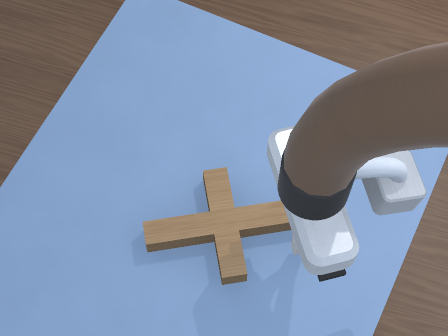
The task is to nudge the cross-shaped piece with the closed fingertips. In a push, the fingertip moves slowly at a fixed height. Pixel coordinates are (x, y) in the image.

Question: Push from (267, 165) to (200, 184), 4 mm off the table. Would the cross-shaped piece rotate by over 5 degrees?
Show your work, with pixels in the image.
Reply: In the image, it goes mostly left.
The center of mass is at (224, 224).
The push's line passes above the center of mass.
Pushing left, above the center of mass, turns it counterclockwise.
Answer: Yes.
